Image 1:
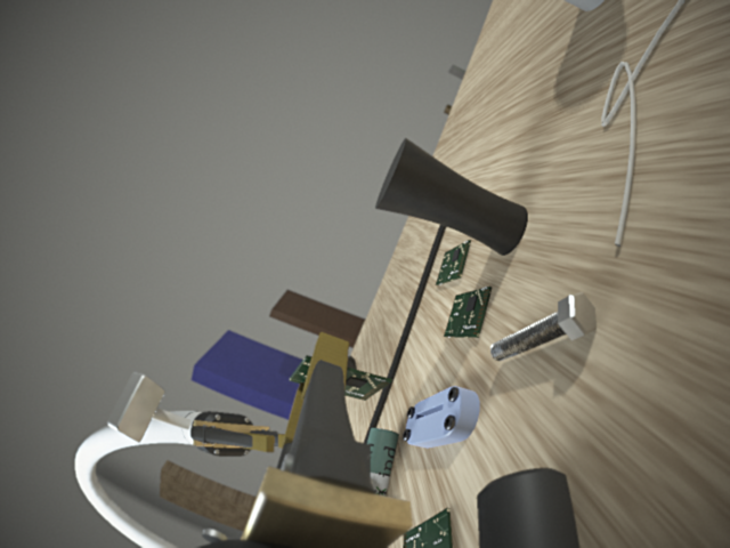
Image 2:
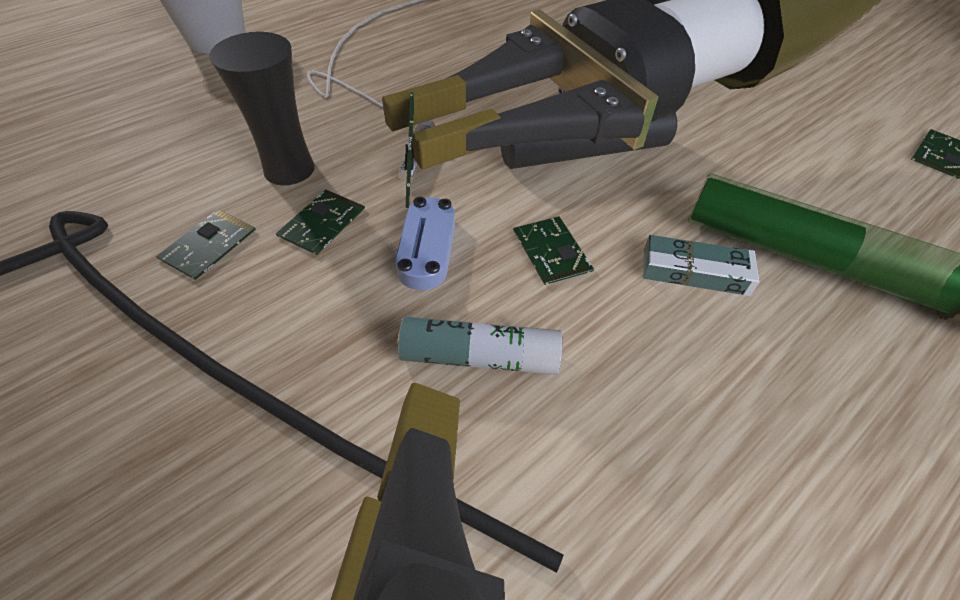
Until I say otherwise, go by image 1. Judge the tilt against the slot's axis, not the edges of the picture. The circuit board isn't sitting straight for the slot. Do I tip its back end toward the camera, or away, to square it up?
Away
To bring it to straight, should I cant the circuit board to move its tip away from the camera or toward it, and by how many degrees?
Tip toward the camera, 8.9°
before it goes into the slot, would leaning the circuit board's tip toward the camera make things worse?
no
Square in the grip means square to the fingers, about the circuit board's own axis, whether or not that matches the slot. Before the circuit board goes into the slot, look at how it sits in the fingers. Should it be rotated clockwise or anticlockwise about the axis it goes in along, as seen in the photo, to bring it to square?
It should be rotated anticlockwise.
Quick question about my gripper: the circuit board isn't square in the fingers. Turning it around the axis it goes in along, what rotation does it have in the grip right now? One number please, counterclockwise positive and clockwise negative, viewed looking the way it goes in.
-26.4°
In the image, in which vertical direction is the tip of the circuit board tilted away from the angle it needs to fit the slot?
Up
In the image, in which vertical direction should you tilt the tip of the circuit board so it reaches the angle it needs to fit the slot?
Down
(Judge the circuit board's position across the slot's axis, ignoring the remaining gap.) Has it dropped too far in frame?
No
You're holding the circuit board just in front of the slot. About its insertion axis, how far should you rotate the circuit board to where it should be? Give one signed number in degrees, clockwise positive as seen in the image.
+8.9°
